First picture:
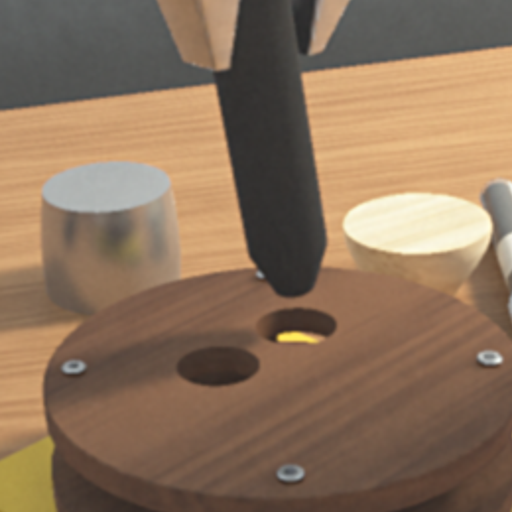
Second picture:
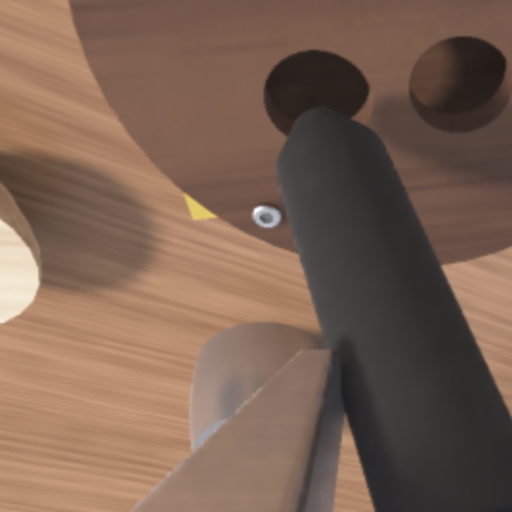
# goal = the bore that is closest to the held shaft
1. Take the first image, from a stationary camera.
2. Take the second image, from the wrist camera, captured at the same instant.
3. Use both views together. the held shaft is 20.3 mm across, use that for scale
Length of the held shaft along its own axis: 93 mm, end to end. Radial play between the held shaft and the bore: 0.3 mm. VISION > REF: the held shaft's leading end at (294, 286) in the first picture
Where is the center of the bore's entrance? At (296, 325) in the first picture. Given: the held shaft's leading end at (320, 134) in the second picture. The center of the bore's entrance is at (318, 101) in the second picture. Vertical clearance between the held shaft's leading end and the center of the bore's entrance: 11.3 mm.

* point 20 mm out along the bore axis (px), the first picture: (294, 255)
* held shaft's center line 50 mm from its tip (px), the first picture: (264, 112)
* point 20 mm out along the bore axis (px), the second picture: (320, 159)
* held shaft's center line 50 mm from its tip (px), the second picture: (387, 311)
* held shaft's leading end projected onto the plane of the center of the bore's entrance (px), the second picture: (319, 102)
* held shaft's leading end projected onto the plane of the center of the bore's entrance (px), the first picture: (295, 325)

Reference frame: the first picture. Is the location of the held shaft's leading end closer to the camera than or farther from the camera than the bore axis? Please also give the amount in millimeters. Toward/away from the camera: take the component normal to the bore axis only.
0 mm

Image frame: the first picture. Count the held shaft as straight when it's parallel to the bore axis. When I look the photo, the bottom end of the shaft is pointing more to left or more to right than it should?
right

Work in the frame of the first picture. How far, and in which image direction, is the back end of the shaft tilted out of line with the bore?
7° to the left

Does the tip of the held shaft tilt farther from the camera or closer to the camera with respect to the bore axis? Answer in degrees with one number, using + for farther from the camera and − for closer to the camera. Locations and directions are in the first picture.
7

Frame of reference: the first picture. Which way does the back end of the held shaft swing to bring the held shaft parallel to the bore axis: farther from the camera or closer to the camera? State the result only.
farther

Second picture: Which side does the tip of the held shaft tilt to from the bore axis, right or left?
left

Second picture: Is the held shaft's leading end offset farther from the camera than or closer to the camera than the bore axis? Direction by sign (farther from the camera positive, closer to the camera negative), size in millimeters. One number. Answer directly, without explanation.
0

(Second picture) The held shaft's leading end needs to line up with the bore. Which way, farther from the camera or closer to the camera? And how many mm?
0 mm
